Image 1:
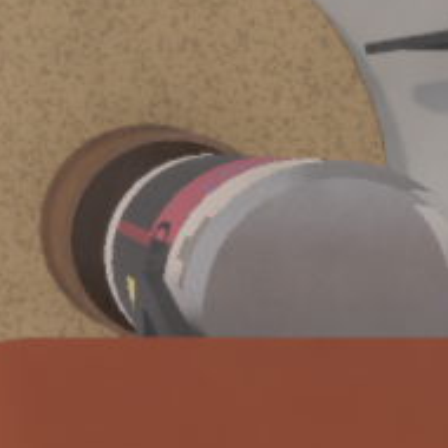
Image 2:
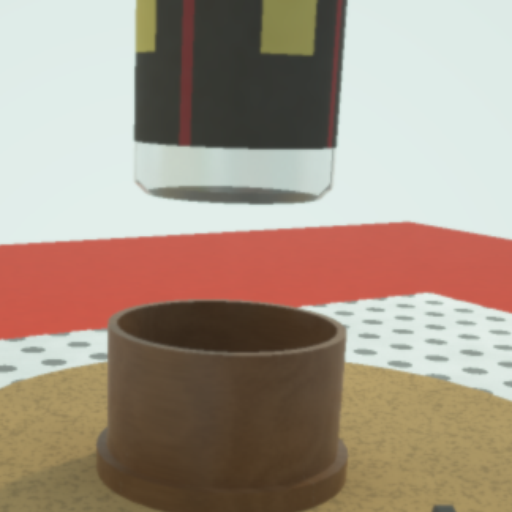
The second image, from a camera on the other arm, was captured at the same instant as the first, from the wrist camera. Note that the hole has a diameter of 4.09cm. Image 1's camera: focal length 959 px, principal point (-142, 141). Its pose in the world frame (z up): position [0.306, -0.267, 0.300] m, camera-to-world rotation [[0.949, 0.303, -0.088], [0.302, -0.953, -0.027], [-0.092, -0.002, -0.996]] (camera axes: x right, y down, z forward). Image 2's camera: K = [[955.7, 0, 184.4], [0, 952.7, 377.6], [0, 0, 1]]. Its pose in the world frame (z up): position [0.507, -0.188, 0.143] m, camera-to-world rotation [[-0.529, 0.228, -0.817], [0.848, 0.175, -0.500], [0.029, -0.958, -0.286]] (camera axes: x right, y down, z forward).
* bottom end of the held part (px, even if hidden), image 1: (205, 254)
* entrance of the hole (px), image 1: (173, 241)
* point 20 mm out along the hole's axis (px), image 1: (199, 252)
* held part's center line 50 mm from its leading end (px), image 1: (312, 301)
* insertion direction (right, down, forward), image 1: [0.09, 0.00, 1.00]
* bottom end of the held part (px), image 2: (232, 194)
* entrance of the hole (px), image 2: (226, 324)
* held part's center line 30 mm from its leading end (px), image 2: (240, 15)
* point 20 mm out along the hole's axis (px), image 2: (231, 216)
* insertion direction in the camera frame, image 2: [-0.03, 0.96, 0.29]
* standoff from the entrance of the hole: 23.9 mm
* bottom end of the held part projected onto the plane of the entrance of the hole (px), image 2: (226, 324)
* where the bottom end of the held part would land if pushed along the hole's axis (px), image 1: (173, 241)
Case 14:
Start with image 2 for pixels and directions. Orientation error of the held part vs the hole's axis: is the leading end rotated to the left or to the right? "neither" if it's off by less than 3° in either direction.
neither
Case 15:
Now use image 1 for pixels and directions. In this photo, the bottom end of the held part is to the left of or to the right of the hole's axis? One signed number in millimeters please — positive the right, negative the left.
0.0
